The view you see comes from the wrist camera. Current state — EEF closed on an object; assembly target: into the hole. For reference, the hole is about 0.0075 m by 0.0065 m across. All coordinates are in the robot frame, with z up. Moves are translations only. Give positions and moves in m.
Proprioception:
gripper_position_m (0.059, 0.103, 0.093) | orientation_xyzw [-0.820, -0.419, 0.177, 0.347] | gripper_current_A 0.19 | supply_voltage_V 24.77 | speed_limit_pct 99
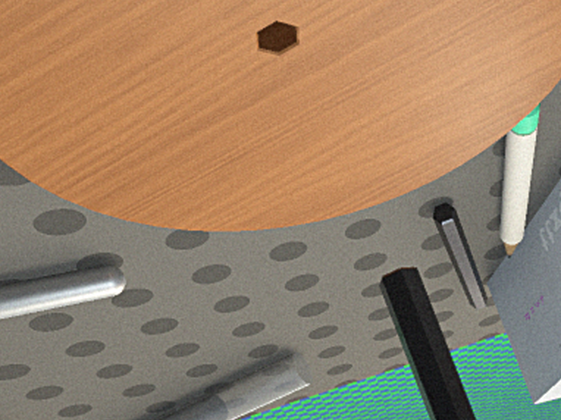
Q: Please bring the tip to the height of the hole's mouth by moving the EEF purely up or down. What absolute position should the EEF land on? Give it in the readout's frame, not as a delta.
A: (0.059, 0.103, 0.049)
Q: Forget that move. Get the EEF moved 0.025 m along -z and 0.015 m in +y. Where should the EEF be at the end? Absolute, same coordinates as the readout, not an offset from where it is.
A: (0.059, 0.118, 0.068)
